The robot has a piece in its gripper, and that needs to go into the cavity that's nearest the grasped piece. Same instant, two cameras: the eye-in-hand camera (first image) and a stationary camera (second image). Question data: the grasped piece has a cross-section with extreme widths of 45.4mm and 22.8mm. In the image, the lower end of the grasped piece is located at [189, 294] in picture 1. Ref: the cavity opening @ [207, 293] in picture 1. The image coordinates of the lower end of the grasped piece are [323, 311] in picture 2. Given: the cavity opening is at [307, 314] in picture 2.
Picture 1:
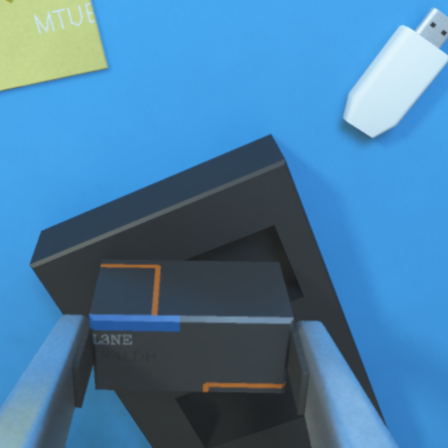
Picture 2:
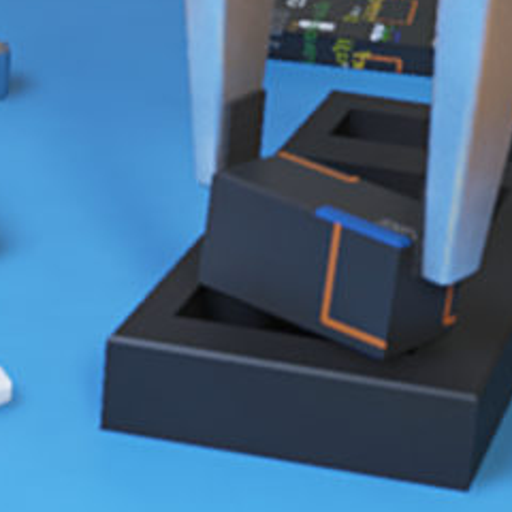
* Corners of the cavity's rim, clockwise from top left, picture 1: [108, 290], [274, 224], [304, 296], [147, 354]
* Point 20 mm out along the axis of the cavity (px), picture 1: [214, 342]
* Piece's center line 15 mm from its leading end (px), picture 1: [190, 331]
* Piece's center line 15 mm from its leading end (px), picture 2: [334, 239]
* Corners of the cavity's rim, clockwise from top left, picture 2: [206, 275], [438, 312], [412, 355], [172, 316]
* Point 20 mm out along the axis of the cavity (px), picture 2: [315, 217]
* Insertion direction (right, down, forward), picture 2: [-0.09, 0.96, 0.28]
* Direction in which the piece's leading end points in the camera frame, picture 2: [-0.14, 0.94, 0.30]
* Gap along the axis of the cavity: 2 mm
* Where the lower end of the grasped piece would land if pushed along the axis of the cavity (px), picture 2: [322, 323]
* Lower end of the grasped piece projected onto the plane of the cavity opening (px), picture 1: [189, 289]
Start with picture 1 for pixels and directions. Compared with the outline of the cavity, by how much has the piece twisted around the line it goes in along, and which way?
Clockwise, 24°.
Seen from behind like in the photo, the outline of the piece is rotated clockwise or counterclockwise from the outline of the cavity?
clockwise
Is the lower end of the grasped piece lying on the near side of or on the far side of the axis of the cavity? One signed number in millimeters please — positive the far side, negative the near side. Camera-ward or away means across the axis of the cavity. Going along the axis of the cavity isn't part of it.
-2
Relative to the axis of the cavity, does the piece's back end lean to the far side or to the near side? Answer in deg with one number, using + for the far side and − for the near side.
0
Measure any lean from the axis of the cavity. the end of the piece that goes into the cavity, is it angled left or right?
right
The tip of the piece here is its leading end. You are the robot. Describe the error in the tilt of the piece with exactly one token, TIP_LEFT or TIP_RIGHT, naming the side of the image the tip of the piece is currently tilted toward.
TIP_RIGHT
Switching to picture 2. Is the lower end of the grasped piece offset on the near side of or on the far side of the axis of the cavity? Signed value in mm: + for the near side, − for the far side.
4
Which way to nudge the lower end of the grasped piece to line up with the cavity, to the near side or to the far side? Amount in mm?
4 mm to the far side
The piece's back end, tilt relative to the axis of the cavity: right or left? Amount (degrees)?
3 degrees right
